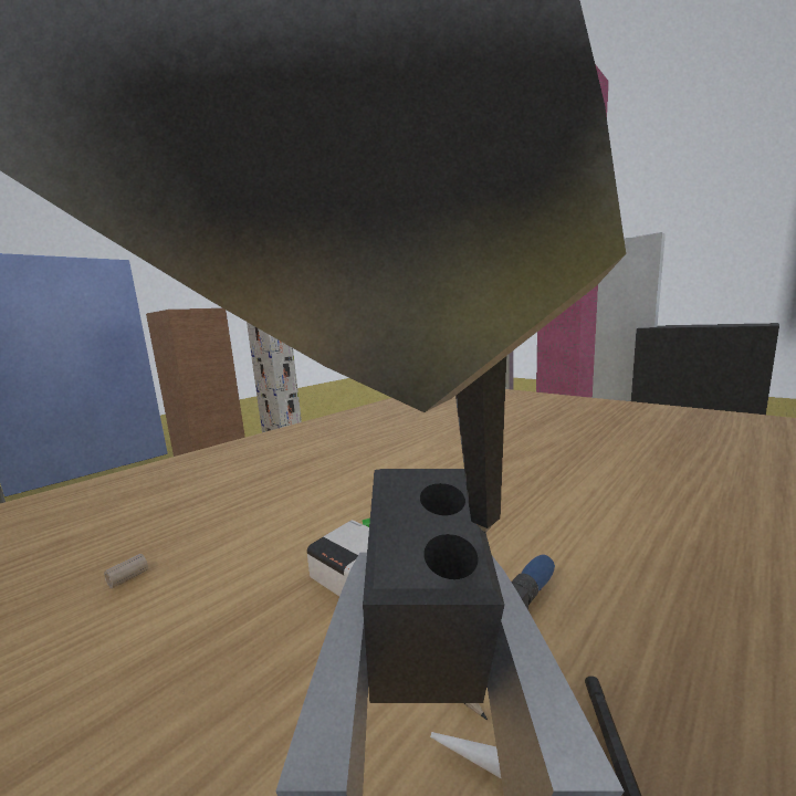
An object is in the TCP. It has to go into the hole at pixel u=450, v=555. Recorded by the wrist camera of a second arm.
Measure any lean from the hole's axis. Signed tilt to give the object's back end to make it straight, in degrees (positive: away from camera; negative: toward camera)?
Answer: +24°
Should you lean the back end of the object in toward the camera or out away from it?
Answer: away
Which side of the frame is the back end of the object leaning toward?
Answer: Left
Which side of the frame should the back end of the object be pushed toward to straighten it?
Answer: Right
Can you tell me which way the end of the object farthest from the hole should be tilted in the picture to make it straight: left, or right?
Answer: Right
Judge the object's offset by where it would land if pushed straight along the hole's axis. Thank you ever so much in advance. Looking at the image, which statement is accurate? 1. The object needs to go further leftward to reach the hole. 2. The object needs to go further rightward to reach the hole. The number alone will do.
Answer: 1
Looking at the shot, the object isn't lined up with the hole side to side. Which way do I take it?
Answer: Left
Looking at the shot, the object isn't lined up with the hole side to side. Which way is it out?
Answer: Right
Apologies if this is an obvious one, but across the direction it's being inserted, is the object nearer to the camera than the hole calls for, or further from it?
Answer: further
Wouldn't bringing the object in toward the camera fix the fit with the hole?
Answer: Yes
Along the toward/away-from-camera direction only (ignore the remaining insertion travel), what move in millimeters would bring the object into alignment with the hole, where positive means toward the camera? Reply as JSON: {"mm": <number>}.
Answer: {"mm": 6.4}
